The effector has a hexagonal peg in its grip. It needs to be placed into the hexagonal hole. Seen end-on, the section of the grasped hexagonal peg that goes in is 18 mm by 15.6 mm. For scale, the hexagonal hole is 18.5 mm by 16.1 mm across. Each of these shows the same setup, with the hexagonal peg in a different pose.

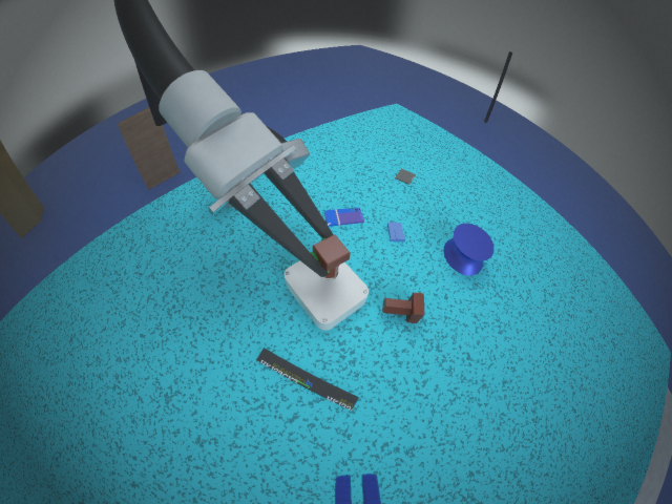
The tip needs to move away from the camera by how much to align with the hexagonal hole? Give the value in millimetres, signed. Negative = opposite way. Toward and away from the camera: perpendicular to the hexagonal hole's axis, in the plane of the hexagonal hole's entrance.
5.3
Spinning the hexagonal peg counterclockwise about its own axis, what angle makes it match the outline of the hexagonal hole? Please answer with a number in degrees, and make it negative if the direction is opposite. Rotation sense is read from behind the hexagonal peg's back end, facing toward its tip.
4
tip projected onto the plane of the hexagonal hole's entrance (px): x=329, y=276

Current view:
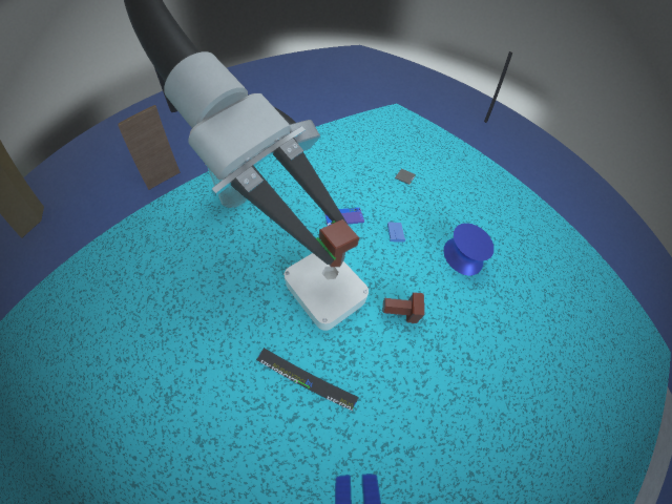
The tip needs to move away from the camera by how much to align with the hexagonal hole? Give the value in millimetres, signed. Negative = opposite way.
3.7
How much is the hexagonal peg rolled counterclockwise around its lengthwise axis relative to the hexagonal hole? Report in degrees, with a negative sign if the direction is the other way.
-4
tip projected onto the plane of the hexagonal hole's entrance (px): x=333, y=275

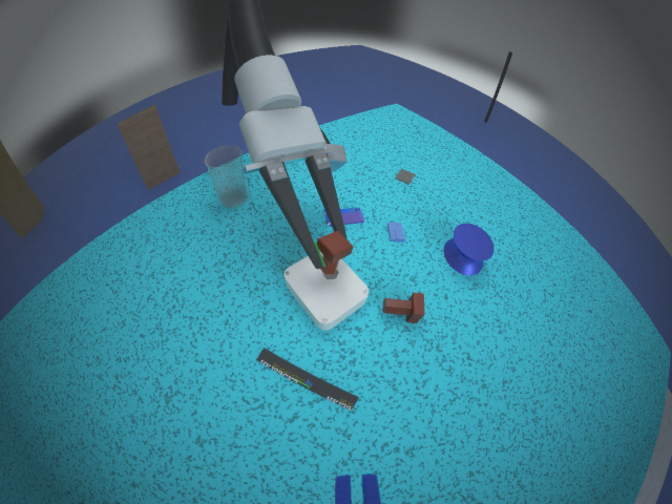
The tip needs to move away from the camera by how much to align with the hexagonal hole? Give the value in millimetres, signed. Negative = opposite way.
-1.5
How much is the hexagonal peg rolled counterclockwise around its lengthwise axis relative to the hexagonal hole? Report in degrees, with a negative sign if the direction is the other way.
0
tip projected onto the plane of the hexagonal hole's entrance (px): x=328, y=271

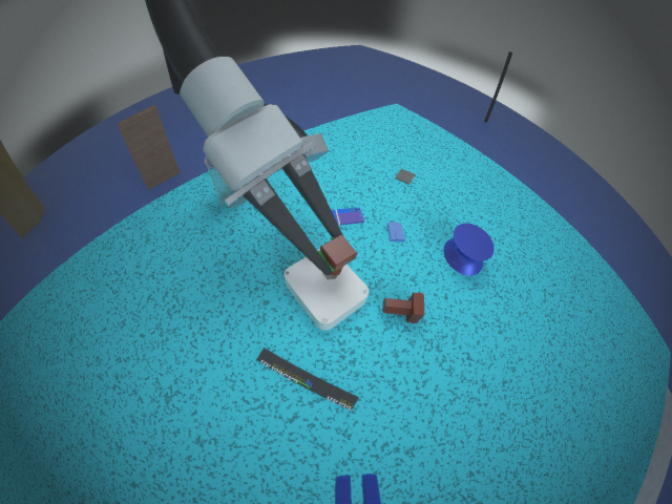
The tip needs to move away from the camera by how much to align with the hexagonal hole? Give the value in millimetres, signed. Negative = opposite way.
-3.4
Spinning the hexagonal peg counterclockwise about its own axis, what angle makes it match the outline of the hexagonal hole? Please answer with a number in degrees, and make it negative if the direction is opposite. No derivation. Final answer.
2
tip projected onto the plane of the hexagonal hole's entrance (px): x=334, y=270

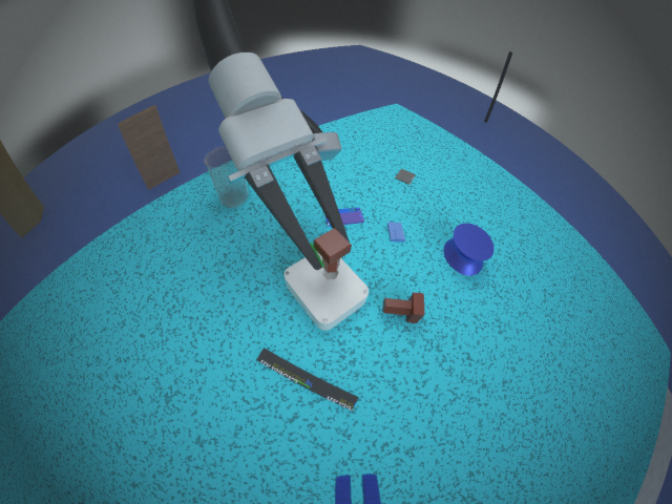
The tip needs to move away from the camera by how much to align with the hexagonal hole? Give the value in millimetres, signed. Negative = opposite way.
0.0
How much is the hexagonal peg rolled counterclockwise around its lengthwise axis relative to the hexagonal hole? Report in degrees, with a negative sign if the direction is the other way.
0
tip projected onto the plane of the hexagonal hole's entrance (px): x=330, y=272

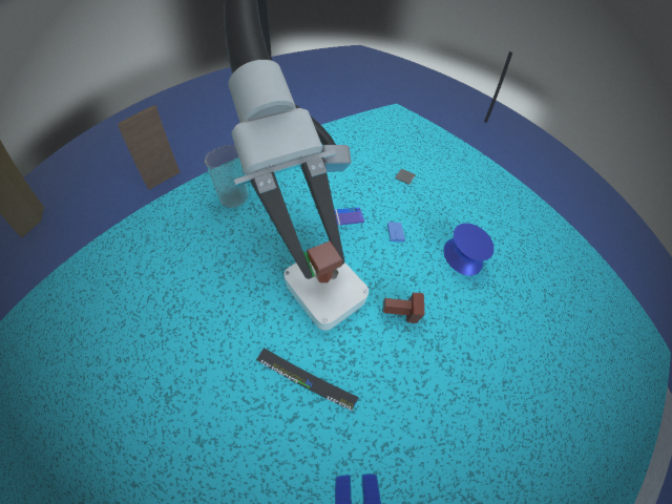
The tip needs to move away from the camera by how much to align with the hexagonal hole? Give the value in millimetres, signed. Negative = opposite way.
5.8
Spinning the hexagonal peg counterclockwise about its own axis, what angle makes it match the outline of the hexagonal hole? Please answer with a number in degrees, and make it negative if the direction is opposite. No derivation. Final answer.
10
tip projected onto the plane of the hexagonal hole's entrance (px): x=323, y=276

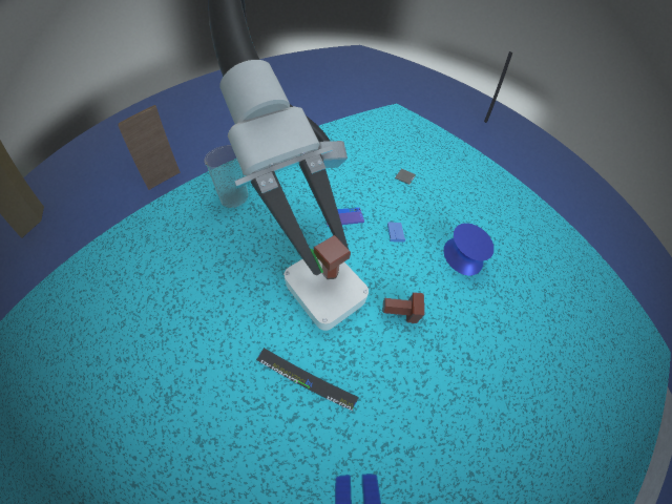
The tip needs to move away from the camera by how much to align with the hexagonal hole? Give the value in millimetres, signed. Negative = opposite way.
0.1
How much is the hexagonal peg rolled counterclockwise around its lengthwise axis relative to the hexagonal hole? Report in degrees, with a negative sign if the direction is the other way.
0
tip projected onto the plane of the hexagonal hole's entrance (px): x=330, y=272

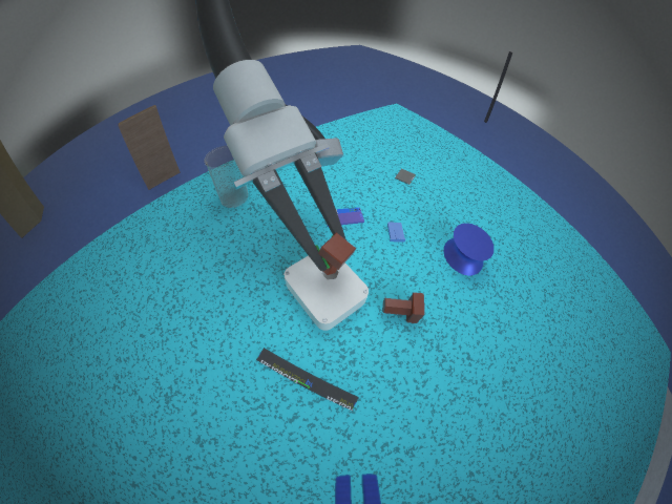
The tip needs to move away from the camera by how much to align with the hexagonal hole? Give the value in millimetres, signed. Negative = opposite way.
-2.6
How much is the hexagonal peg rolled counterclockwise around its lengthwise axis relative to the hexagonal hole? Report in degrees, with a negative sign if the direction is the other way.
16
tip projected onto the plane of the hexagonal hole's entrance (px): x=328, y=270
